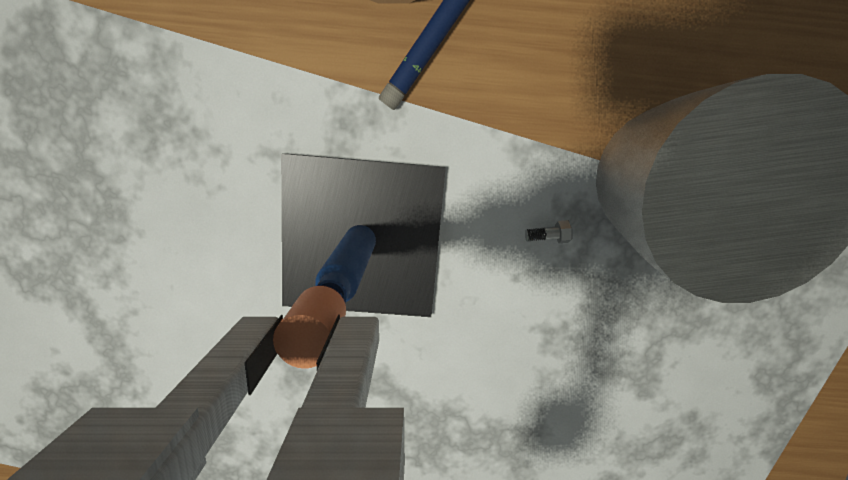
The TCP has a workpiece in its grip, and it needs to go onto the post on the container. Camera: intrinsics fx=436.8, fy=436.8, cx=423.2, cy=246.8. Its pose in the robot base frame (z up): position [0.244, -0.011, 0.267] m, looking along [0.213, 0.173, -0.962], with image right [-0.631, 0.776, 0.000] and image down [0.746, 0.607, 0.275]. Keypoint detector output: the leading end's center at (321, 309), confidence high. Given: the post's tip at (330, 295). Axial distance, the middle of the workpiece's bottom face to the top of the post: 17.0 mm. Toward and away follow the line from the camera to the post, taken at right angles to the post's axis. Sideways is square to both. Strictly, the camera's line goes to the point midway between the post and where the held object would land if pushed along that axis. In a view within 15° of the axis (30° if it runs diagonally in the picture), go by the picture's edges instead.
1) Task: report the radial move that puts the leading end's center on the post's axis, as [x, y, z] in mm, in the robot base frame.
[1.1, 0.7, 0.0]

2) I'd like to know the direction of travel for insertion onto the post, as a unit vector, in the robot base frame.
[0.00, 0.00, -1.00]

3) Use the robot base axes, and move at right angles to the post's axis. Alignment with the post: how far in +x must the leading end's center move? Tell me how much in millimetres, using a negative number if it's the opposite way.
1

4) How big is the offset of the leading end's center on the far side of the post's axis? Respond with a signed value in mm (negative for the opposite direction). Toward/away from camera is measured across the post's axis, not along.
-1

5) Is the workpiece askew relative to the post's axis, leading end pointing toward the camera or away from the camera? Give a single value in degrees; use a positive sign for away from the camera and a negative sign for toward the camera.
0

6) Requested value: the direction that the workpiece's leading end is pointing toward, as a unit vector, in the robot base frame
[0.01, 0.01, -1.00]
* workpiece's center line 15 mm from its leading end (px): (311, 326)
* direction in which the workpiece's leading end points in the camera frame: [0.00, -0.27, 0.96]
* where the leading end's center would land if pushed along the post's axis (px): (330, 292)
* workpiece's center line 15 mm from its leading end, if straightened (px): (311, 326)
